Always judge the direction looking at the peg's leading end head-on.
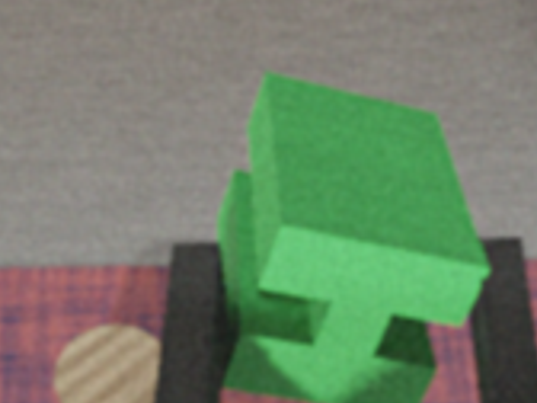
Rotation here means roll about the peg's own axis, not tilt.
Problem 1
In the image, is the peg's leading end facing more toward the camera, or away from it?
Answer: Away

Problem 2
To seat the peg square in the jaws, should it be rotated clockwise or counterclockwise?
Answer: Clockwise

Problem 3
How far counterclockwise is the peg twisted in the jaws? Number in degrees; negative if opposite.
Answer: +19
